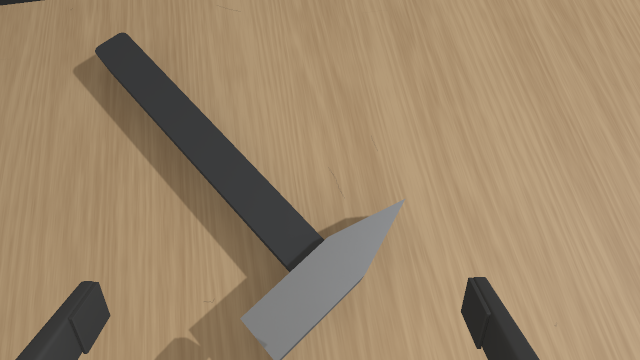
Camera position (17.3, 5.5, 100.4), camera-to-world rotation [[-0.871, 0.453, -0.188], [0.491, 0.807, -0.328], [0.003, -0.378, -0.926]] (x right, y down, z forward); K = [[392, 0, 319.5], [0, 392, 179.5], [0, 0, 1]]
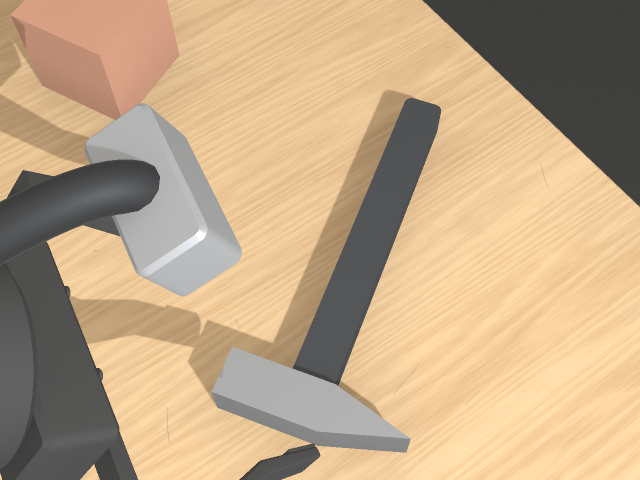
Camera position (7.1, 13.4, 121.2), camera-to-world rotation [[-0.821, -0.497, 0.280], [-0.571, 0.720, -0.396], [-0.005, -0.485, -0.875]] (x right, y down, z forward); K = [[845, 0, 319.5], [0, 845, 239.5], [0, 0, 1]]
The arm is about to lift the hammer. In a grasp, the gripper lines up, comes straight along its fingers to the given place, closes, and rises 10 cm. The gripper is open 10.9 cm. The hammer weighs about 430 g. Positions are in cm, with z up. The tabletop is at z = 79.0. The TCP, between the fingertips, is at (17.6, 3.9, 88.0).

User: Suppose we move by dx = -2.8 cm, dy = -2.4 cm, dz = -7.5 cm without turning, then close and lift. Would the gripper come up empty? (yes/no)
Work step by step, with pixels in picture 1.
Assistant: Open fingertips: (217, 242) and (428, 240)
Their height above the table: 1.6 cm
Way in: clear.
The fingers overlap it by 2.3 cm from their tips.
They meet a corner or a slope.
That's too steep for friction to hold.
Answer: yes
